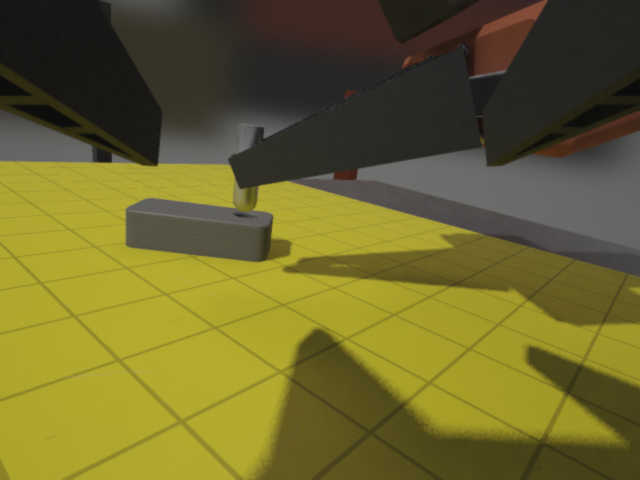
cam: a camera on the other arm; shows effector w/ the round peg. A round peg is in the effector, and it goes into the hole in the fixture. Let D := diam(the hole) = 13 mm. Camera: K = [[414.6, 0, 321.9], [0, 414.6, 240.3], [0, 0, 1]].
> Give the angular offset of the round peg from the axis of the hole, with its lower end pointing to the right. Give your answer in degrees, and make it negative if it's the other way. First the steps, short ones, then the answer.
Lower end at (244, 211)
30 mm back along its center line: (250, 140)
If it were straight, that would be at (250, 140)
The difference has a component of 0.0 px to the left
At about 2.47 px/mm, that's 0.0 / 2.47 = 0.0 mm
Its rear end leans asin(0.0 / 30) = 0° that way
So: 0
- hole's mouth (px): (246, 214)
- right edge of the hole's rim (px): (258, 215)
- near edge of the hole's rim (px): (246, 217)
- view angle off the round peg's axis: 77°
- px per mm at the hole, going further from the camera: 0.4
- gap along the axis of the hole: 13.5 mm
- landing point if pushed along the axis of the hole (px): (241, 241)
